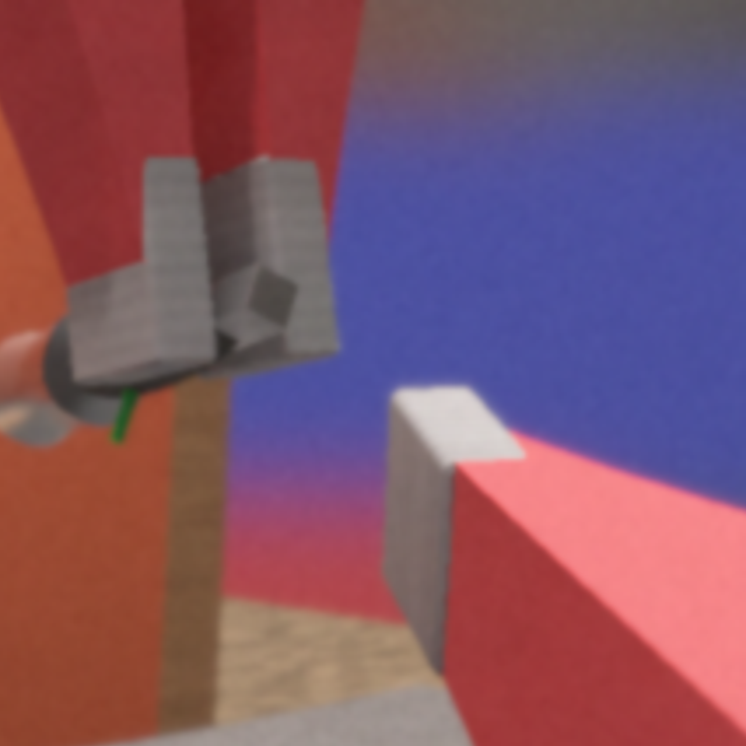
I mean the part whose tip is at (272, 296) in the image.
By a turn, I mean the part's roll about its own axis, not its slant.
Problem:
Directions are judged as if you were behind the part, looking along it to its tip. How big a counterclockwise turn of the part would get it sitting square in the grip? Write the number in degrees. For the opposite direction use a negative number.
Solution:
-27.6
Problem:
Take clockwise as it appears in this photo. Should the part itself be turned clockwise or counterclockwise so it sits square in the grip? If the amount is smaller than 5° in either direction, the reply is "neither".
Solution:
Counterclockwise
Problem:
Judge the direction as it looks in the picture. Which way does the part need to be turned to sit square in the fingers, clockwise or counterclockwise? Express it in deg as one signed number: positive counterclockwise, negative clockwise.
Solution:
27.6
